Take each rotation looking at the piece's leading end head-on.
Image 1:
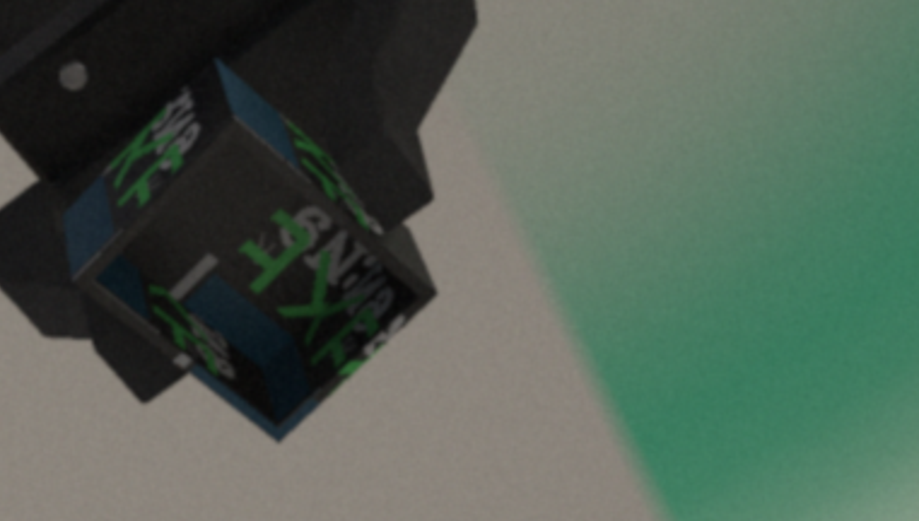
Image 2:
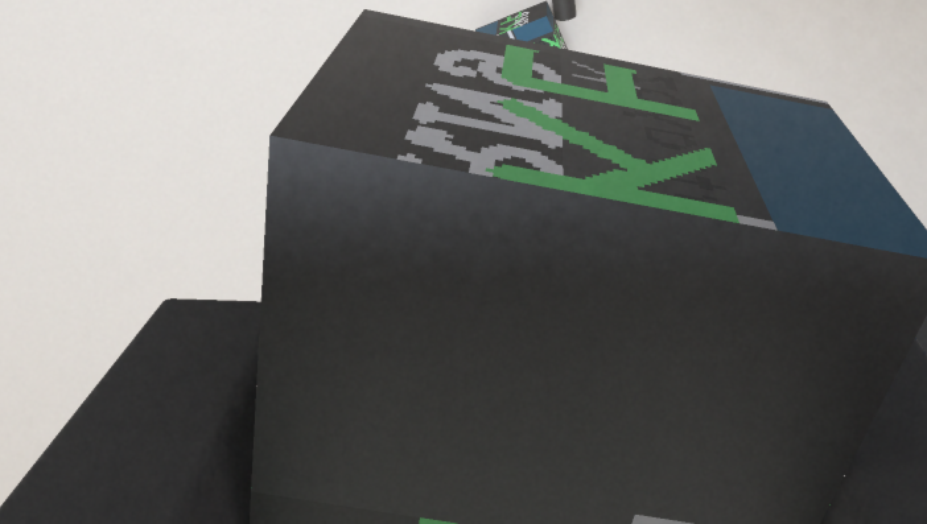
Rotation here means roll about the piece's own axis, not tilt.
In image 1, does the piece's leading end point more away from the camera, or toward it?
toward
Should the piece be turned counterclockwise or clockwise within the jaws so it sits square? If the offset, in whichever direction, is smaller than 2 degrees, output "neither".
clockwise
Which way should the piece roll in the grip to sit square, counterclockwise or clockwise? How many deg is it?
clockwise, 9.7 degrees
